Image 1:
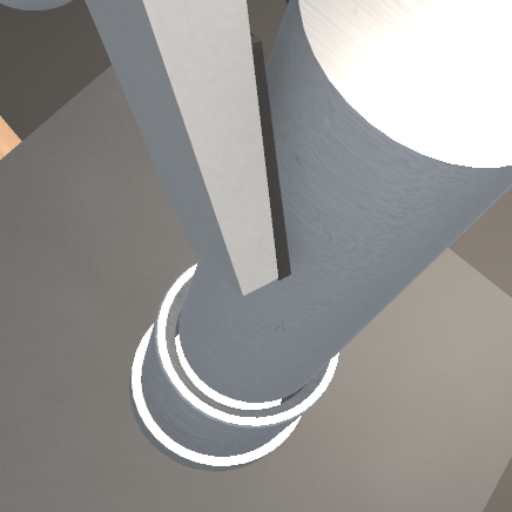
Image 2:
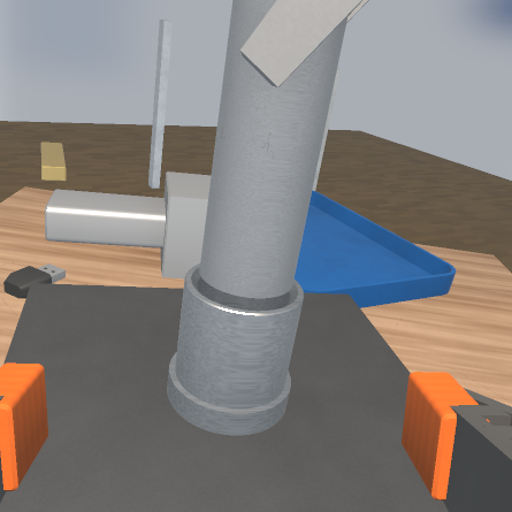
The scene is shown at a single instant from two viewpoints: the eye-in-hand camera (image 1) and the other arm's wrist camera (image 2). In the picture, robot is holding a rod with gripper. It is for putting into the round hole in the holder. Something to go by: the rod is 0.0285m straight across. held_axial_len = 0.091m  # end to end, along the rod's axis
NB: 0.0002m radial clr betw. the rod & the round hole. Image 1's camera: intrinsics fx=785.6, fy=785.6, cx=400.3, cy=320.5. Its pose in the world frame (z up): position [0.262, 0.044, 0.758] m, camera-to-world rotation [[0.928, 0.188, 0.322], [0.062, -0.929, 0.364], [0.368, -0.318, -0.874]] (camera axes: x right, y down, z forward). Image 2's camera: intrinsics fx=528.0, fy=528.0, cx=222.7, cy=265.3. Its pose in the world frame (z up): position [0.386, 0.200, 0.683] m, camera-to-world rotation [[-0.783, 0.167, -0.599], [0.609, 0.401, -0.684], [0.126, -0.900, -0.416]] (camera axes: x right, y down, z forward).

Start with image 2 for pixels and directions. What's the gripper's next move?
It's lined up and straight, so slide it straight in.
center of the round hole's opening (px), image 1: [252, 335]
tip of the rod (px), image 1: [254, 330]
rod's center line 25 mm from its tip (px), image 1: [284, 285]
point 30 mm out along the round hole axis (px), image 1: [289, 279]
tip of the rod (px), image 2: [246, 275]
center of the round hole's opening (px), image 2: [244, 283]
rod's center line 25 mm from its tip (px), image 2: [259, 196]
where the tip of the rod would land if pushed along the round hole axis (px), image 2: [244, 283]
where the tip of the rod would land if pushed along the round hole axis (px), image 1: [251, 335]

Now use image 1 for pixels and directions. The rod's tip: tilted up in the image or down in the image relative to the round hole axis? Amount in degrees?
up, 0.3°

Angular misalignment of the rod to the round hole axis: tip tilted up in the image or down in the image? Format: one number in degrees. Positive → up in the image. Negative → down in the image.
0.3
